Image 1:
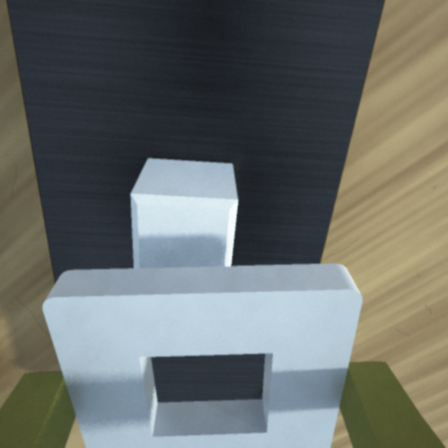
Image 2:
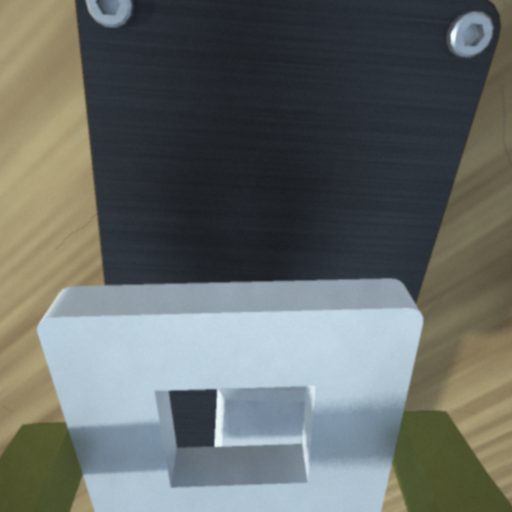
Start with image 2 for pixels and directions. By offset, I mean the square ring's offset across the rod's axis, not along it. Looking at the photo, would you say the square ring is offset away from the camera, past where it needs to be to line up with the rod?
No

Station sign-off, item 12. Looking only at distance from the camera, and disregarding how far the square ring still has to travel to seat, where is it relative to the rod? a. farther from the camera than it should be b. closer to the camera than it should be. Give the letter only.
b

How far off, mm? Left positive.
3.9 mm

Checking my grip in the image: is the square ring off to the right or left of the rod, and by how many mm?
Left, 3.9 mm

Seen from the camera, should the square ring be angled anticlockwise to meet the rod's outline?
No

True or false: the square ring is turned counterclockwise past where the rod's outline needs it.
True
